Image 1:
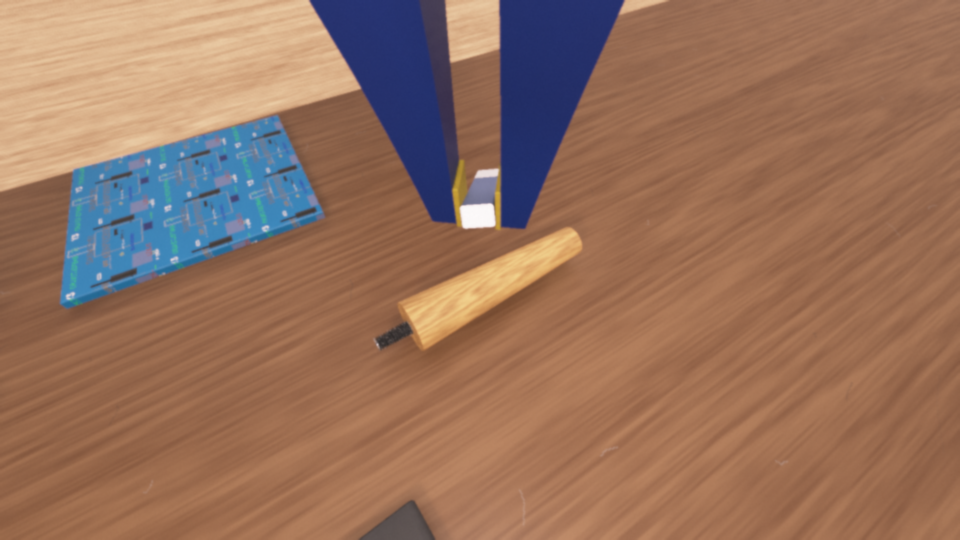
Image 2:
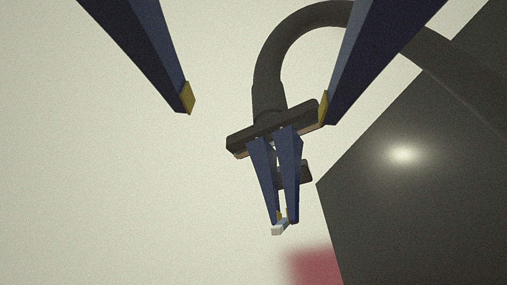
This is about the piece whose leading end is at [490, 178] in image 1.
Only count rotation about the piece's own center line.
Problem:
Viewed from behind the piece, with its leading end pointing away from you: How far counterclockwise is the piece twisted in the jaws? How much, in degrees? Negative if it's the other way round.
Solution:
+8

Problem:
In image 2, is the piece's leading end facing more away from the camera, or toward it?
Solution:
Toward

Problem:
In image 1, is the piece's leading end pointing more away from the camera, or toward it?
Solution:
Away
